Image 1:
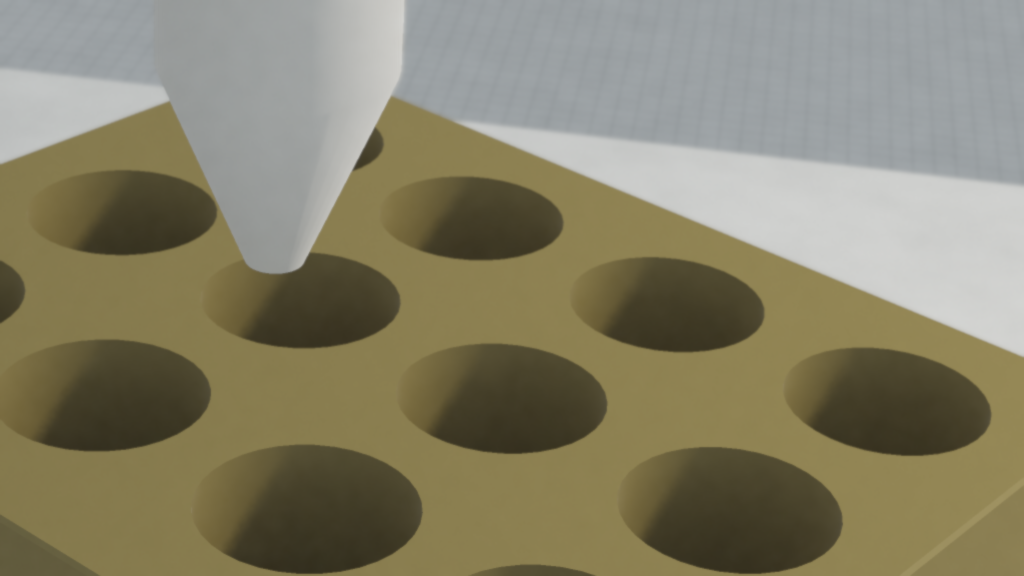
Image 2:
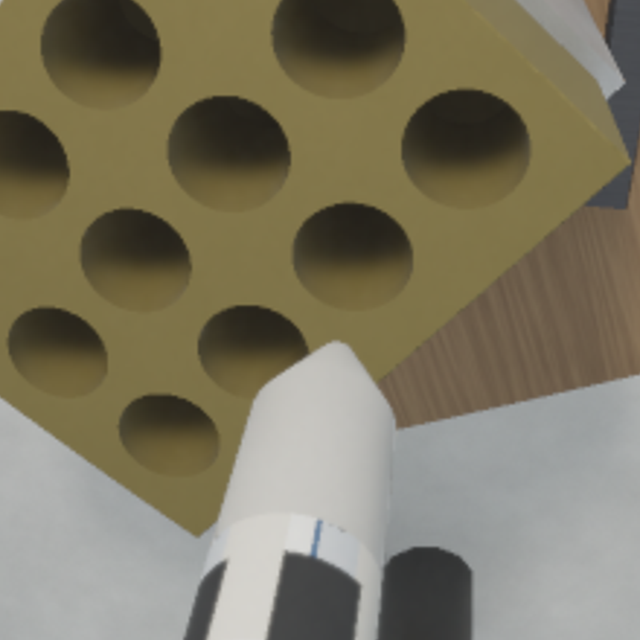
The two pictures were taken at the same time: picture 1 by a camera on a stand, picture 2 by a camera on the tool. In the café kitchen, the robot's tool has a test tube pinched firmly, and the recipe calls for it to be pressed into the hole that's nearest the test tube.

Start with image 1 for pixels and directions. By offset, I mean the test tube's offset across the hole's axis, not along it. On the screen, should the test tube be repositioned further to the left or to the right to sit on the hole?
It should be repositioned further to the right.
